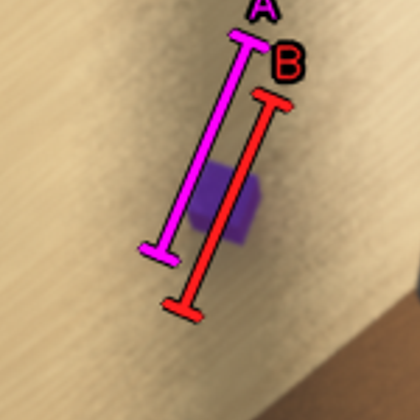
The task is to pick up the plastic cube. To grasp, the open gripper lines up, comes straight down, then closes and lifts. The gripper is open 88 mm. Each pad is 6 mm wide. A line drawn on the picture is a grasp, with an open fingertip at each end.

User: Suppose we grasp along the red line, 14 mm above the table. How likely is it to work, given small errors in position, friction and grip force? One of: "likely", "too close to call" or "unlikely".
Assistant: likely
